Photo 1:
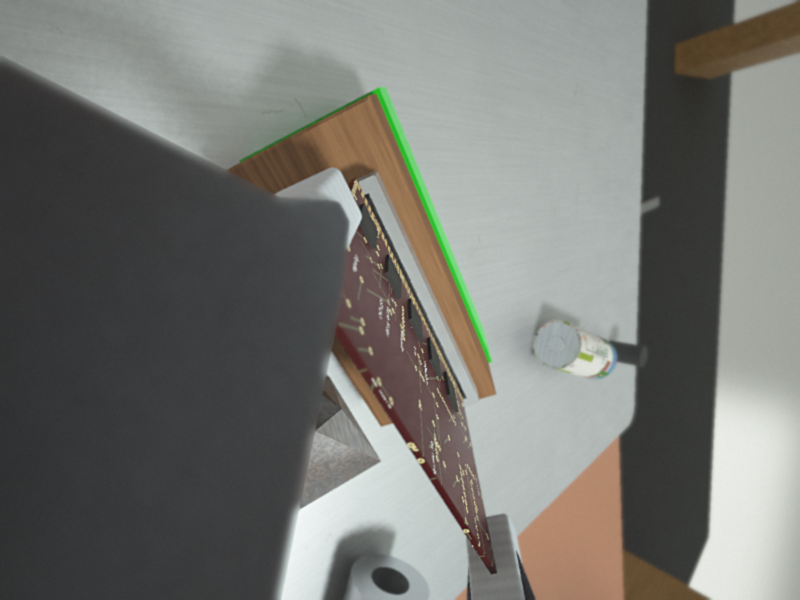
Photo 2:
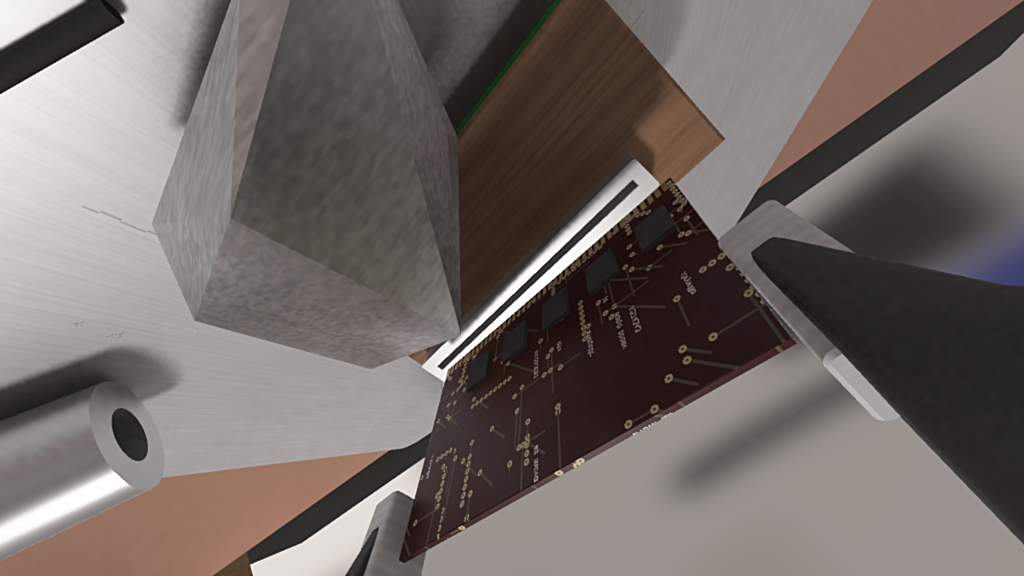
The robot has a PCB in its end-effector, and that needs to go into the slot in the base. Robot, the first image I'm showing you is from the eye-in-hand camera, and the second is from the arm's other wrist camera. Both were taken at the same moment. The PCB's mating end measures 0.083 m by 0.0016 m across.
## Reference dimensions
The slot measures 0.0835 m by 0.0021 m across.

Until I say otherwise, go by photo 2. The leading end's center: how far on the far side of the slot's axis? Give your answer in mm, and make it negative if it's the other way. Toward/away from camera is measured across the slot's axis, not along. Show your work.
Photo 2: leading end at (542,290), slot at (523,288)
Photo 1: leading end at (416,307), slot at (421,311)
Let g be the gap along the axis, d the offset away from photo 2's camera, and s the offset to the right in photo 2
s ≈ 5.2 mm
In photo 2 it looks 0.3 mm out along the axis: 0.51 g + 0.86 d - 0.04 s = 0.3
In photo 1 it looks -1.7 mm across the axis (right is positive): 0.9 d + 0.45 s = -1.7
Solving: g = 8.6 mm, d = -4.5 mm
Final answer: -4.5
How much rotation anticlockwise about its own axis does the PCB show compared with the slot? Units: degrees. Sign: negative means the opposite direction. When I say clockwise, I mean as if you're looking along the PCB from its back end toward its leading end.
-1
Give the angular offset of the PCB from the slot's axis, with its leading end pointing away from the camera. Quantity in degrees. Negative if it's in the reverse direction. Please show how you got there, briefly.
Leading end at (542,290)
50 mm back along its center line: (543,456)
If it were straight, that would be at (545,445)
The difference has a component of 11.6 px further from the camera
At about 4.0 px/mm, that's 11.6 / 4.0 = 2.9 mm
Its back end leans asin(2.9 / 50) = 3° that way, so its leading end points nearer to the camera
Final answer: -3
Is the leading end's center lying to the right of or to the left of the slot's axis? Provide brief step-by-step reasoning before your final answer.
Leading end at (542,290), slot at (523,288)
Gap along the axis ≈ 8.5 mm
Pushed straight in, it lands at (542,275)
Its miss has a component of 18.2 px to the right
Scale that way ≈ 3.48 px/mm
Offset = 18.2 / 3.48 = 5.2 mm
Final answer: Right
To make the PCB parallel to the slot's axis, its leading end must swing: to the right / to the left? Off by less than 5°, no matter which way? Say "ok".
ok
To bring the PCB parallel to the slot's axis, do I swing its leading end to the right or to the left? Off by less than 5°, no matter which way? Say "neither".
neither
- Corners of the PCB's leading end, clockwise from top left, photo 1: (353,187), (359,184), (460,393), (456,395)
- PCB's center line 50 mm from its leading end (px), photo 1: (427,450)
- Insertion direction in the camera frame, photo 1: [0.05, -0.49, 0.87]
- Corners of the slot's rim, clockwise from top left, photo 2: (439,364), (628,184), (633,190), (444,367)
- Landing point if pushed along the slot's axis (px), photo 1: (416,293)
